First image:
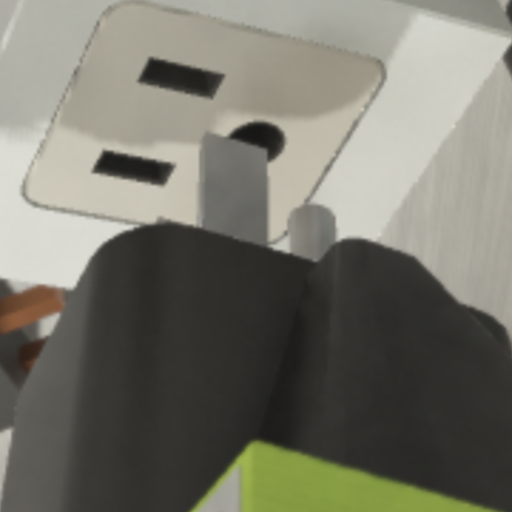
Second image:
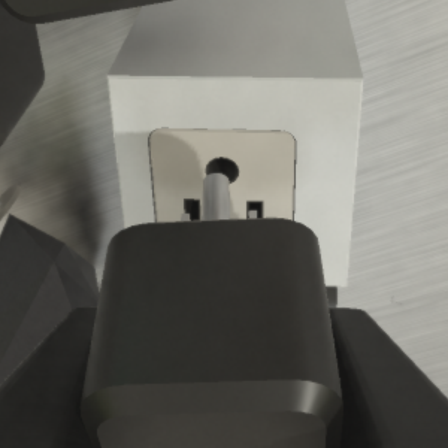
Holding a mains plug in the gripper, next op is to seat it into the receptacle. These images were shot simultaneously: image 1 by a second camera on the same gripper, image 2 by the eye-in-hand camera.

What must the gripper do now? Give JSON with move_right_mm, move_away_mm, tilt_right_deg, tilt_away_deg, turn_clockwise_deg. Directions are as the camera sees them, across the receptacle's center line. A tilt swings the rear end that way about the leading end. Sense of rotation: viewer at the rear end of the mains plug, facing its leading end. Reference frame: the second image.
{"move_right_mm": 0.7, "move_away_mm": 4.4, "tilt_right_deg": -5, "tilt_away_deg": -9, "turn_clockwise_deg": 2}
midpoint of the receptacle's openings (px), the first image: (203, 134)
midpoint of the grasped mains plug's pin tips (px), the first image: (257, 200)
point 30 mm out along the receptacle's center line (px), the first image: (256, 379)
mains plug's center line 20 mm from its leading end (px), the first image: (258, 372)
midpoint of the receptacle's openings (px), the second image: (223, 195)
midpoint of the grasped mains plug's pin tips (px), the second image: (218, 203)
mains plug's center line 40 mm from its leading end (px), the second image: (217, 414)
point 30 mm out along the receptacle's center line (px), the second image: (208, 307)
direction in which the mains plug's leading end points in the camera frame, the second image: [0.01, -0.60, 0.80]
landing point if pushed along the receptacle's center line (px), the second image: (221, 177)
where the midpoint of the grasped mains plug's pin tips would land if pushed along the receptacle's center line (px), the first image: (242, 141)
